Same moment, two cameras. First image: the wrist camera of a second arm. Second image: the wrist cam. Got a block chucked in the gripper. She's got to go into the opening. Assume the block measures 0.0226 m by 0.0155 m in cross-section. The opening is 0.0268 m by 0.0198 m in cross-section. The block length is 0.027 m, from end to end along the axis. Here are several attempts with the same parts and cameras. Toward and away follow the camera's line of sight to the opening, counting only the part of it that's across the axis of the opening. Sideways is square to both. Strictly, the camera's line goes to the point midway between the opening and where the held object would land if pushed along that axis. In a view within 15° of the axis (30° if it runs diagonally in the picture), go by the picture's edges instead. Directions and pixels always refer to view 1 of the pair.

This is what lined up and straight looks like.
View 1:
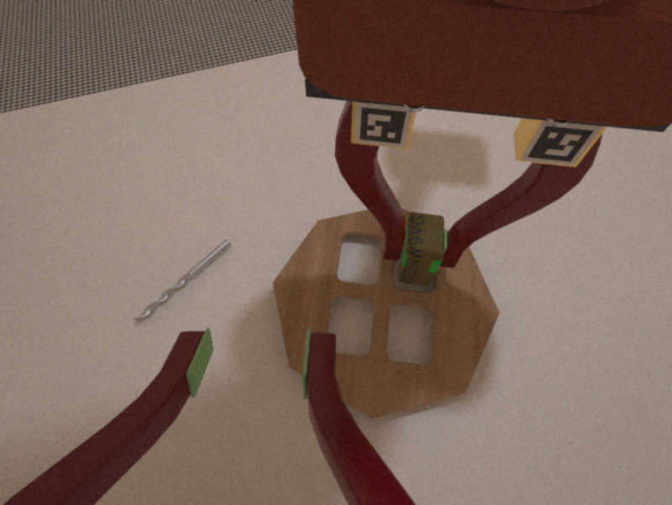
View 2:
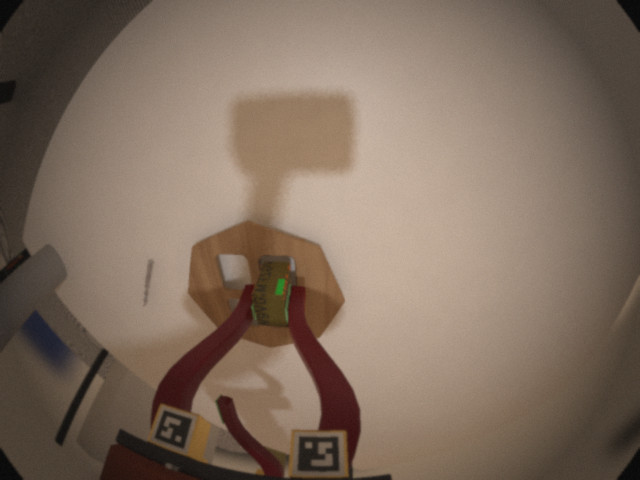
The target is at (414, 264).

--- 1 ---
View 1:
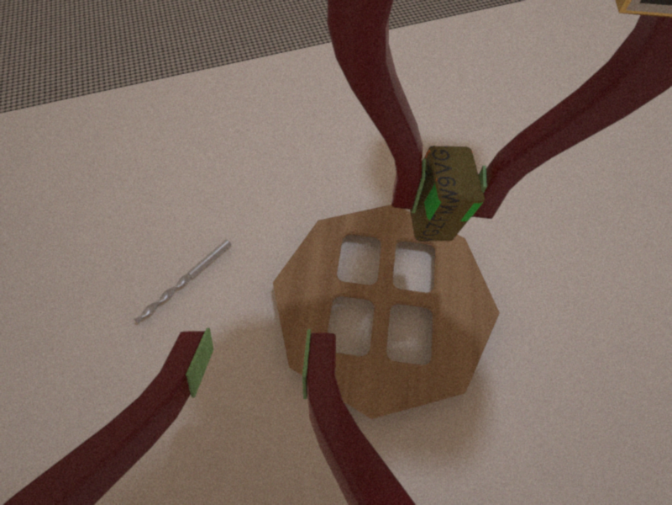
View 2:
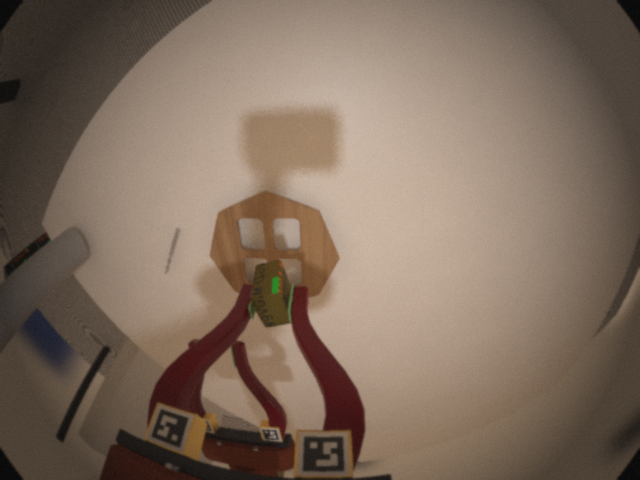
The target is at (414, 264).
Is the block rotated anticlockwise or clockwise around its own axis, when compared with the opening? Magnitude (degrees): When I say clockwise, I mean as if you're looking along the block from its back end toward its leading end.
Anticlockwise, 12.4°

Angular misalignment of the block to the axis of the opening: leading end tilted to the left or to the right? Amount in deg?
Left, 7.2°

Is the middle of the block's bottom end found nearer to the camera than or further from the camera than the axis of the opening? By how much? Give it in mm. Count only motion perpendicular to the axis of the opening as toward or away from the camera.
Nearer, 2.4 mm

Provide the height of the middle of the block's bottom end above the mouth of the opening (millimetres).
46.1 mm

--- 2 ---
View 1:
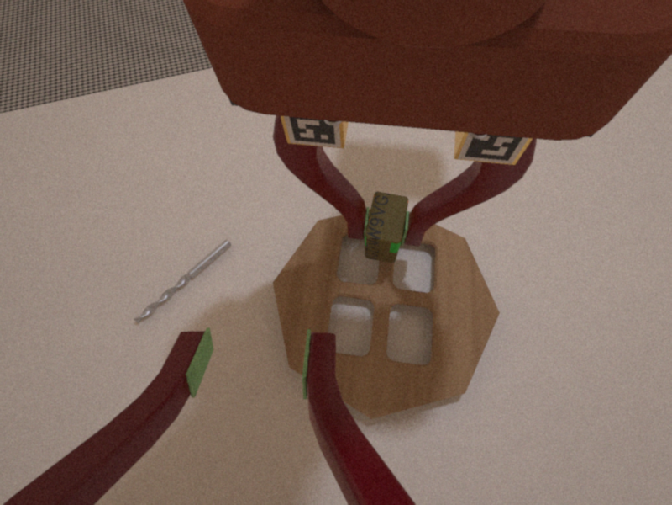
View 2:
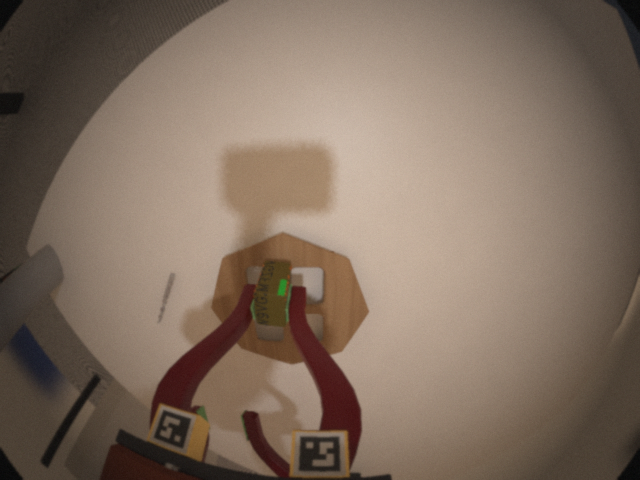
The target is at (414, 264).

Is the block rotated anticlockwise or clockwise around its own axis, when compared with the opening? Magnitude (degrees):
Clockwise, 4.6°

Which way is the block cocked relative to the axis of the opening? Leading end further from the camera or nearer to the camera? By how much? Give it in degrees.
Further, 8.6°

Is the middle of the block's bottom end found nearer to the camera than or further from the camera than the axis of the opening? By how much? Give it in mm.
Further, 6.6 mm

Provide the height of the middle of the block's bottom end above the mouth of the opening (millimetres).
4.1 mm

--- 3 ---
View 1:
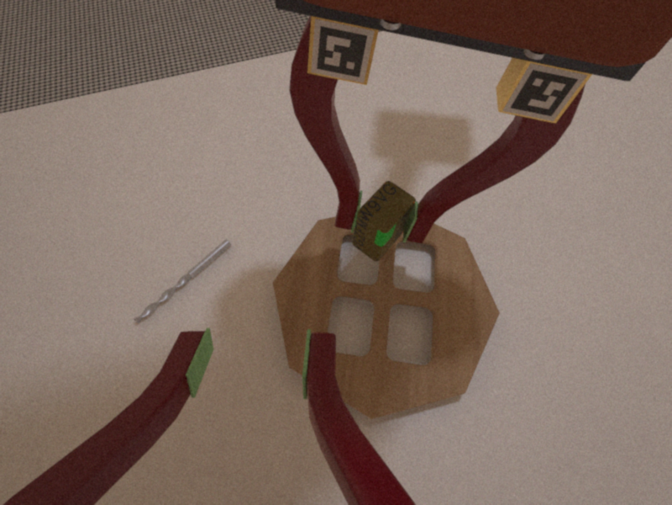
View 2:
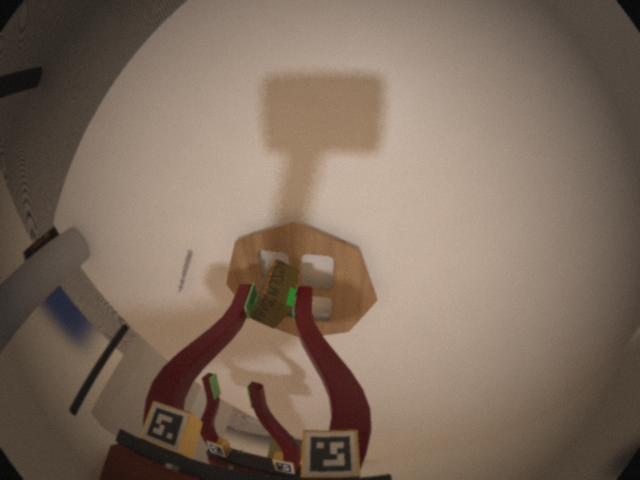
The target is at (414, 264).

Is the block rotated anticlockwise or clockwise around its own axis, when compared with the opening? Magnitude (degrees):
Clockwise, 31.0°

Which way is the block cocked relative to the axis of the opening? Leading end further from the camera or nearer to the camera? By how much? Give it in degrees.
Further, 0.5°

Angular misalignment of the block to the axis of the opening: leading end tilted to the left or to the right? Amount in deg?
Left, 3.3°

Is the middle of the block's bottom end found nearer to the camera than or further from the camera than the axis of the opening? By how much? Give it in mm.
Further, 2.7 mm

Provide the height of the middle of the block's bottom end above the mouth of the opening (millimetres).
12.1 mm

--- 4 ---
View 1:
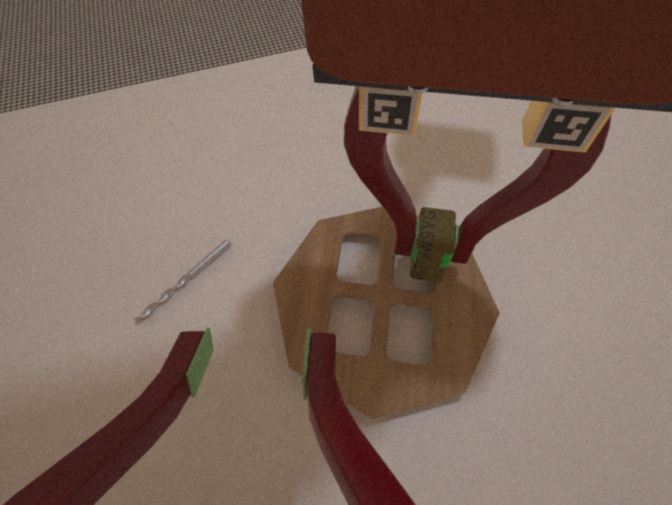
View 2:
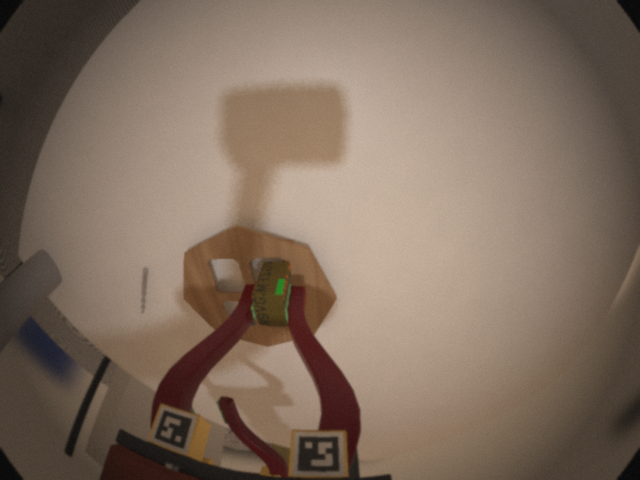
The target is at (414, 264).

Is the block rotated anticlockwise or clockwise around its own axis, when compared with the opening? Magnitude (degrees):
Clockwise, 2.0°

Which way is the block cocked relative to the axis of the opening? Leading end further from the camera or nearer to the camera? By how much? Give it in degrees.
Nearer, 0.9°

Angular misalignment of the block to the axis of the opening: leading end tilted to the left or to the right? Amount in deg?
Right, 2.8°

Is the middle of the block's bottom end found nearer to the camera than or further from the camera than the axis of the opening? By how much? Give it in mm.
Further, 3.4 mm

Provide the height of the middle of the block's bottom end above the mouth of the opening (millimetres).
2.4 mm

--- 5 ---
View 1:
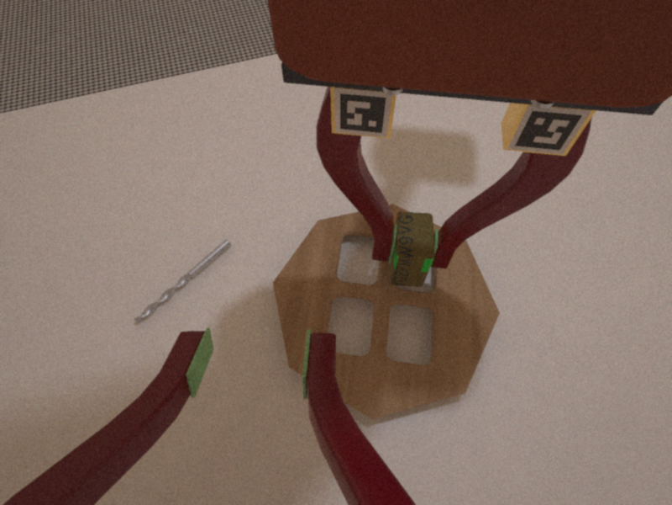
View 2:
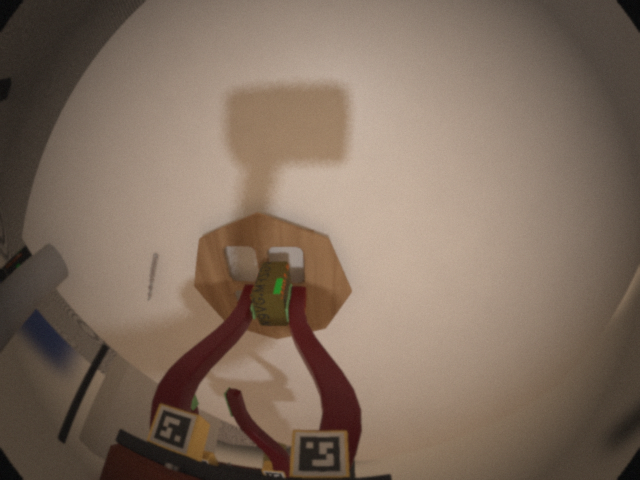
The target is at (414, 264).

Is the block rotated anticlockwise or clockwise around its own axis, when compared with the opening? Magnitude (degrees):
Anticlockwise, 4.3°

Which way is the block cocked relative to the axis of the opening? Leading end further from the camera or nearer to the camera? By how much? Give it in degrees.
Nearer, 1.8°

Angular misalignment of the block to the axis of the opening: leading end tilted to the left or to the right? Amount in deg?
Right, 1.0°

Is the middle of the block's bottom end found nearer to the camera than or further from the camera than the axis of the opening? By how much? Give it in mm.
Nearer, 4.4 mm

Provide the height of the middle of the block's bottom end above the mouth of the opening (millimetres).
5.1 mm
